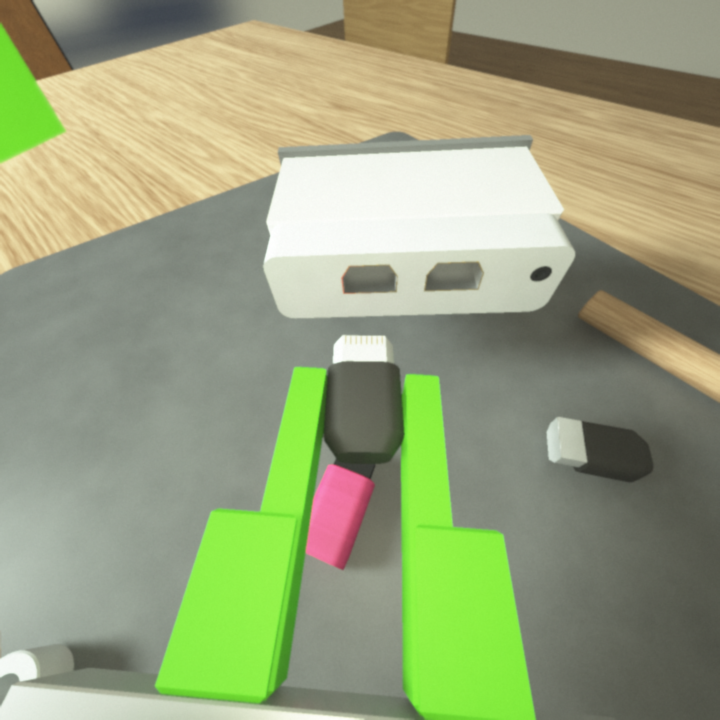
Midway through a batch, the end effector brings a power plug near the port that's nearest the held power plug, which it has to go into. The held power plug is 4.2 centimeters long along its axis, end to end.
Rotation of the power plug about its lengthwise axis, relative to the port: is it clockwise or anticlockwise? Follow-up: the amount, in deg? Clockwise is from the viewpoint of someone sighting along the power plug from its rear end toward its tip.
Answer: 3° clockwise
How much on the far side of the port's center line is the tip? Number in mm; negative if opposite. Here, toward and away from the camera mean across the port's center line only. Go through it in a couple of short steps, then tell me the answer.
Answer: Tip at (363, 346), port at (369, 279)
Gap along the axis ≈ 30.7 mm
Pushed straight in, it lands at (363, 287)
Its miss has a component of 8.0 px further from the camera
Scale that way ≈ 1.8 px/mm
Offset = 8.0 / 1.8 = 4.4 mm
=> 4.4
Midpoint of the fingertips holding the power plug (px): (365, 382)
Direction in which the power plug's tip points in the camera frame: [0.00, -0.83, 0.56]
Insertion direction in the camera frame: [0.00, -0.83, 0.56]
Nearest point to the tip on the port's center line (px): (370, 339)
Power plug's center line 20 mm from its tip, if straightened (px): (363, 394)
